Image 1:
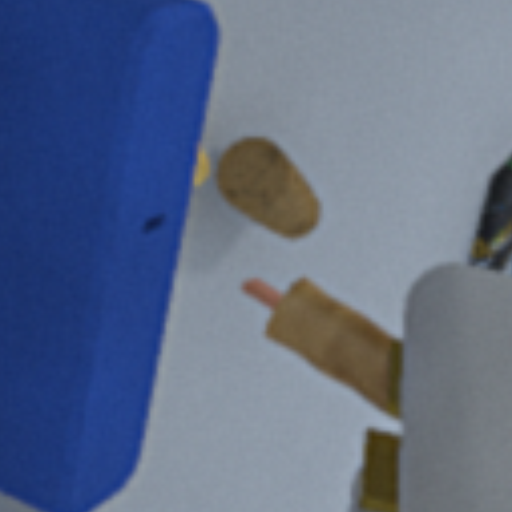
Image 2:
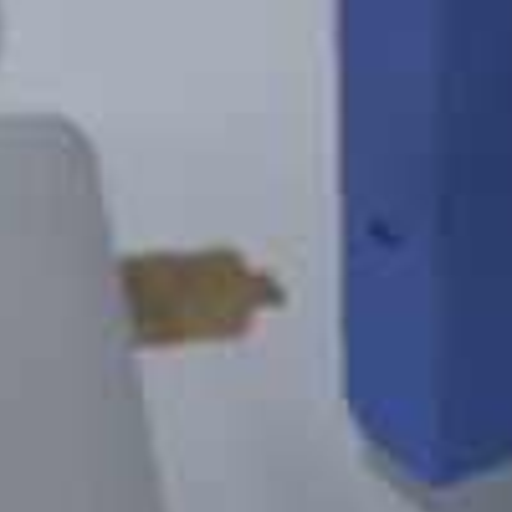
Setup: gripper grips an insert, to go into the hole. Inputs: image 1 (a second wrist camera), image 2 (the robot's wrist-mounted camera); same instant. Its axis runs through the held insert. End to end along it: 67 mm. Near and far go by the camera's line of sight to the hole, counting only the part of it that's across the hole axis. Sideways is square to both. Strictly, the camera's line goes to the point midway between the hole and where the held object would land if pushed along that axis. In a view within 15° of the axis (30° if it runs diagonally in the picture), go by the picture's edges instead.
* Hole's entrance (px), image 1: (153, 223)
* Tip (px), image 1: (248, 283)
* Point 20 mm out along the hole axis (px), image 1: (316, 294)
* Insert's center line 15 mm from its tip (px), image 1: (369, 360)
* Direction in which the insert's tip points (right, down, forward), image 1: [-0.84, -0.54, 0.07]
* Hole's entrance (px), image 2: (383, 233)
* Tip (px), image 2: (276, 287)
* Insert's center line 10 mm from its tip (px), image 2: (175, 297)
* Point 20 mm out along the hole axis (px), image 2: (192, 288)
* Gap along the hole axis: 13.9 mm
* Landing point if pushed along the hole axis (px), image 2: (409, 248)
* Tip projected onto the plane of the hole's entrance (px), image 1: (134, 233)
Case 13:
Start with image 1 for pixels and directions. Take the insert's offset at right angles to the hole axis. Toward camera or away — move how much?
3.4 mm away from the camera.
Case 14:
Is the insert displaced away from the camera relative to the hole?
No
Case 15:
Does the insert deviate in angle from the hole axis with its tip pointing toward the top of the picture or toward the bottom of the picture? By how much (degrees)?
Up, 8.8°
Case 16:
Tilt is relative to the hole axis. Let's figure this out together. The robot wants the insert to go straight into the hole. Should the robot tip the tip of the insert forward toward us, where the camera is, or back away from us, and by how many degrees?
Back away from us, 5.0 degrees.
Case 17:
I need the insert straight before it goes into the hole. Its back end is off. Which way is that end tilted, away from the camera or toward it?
Away from the camera.
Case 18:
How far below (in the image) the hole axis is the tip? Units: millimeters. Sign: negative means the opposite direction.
1.8
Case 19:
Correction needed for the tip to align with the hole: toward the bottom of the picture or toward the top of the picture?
Up
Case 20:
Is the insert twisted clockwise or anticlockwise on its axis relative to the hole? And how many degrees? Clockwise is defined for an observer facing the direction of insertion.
Unclear from this view: somewhere between 32.0° clockwise and 2.0° anticlockwise. I'd look again from closer, or from another side.
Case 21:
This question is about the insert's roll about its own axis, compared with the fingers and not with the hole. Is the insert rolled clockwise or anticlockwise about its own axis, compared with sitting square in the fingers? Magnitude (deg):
Unclear from this view: probably between 35.0° clockwise and 2.0° clockwise. I'd look again from closer, or from another side.
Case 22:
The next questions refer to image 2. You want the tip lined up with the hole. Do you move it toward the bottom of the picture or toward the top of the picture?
Up
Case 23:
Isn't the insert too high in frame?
No
